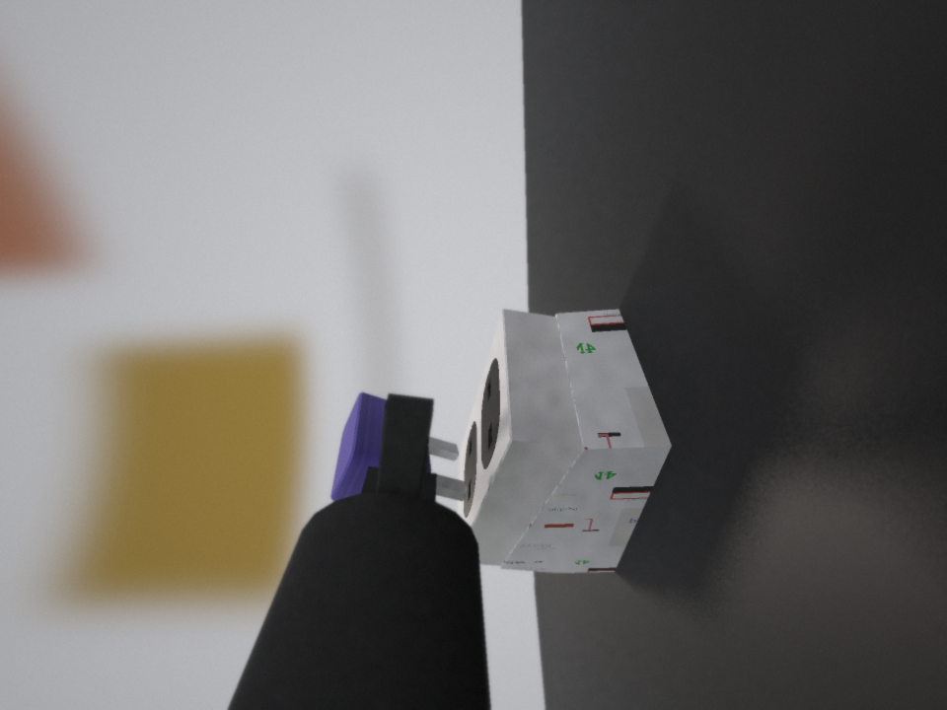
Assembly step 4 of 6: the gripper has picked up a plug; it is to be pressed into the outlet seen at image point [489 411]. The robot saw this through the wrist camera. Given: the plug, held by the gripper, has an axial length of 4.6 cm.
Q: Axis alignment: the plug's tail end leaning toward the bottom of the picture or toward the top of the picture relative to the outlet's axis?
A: Up

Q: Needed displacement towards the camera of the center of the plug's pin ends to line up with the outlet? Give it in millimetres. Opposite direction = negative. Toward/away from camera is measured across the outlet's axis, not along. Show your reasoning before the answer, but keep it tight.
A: Leading end at x=460, y=471, outlet at x=489, y=411
Gap along the axis ≈ 7.7 mm
Pushed straight in, it lands at x=479, y=473
Its miss has a component of 4.1 px further from the camera
Scale that way ≈ 0.44 px/mm
Offset = 4.1 / 0.44 = 9.3 mm
Final answer: 9.3

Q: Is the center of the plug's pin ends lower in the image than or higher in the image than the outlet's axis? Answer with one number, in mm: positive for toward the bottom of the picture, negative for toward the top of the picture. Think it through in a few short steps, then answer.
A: Leading end at x=460, y=471, outlet at x=489, y=411
Gap along the axis ≈ 7.7 mm
Pushed straight in, it lands at x=479, y=473
Its miss has a component of 61.9 px toward the bottom of the picture
Scale that way ≈ 2.59 px/mm
Offset = 61.9 / 2.59 = 23.9 mm
Final answer: 23.9

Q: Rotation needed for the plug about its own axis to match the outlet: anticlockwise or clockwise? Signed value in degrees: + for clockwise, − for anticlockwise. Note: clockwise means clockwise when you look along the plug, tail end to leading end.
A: 21

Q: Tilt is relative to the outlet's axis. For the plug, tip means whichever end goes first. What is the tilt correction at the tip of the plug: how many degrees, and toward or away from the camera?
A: 16° toward the camera

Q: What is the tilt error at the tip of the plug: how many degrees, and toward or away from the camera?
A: 16° away from the camera

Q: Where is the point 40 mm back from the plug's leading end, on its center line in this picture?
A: x=362, y=445

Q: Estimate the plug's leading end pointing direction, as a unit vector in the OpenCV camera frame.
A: [0.88, 0.33, 0.34]

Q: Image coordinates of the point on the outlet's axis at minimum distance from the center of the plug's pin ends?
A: x=470, y=409
